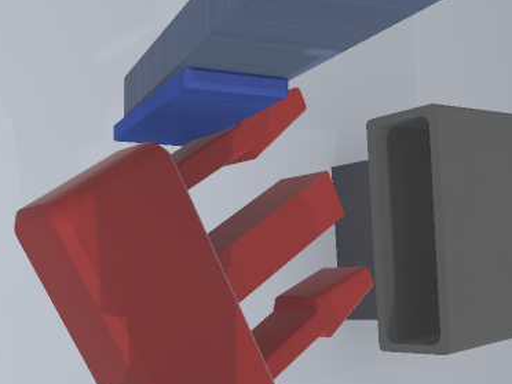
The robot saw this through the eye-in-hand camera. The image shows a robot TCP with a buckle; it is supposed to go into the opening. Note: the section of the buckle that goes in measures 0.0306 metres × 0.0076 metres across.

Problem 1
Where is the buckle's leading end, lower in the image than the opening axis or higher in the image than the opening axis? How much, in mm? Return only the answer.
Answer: 5.6 mm higher
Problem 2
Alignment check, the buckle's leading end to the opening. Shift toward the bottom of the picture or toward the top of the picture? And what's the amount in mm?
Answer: 5.6 mm down
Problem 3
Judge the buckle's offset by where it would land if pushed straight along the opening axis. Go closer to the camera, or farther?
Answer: Closer.
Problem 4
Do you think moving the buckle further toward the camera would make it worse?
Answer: No
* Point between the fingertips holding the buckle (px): [153, 305]
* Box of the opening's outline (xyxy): [374, 113, 441, 346]
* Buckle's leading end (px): [314, 194]
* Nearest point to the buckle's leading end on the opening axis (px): [331, 238]
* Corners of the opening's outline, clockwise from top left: [374, 127], [428, 113], [441, 346], [386, 343]
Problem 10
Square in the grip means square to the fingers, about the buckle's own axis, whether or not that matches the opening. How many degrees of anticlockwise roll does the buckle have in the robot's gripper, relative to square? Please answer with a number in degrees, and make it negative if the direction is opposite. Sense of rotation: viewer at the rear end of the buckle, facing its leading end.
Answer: -0.7
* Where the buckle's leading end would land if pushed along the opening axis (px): [389, 194]
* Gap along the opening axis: 16.5 mm
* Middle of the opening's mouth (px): [406, 233]
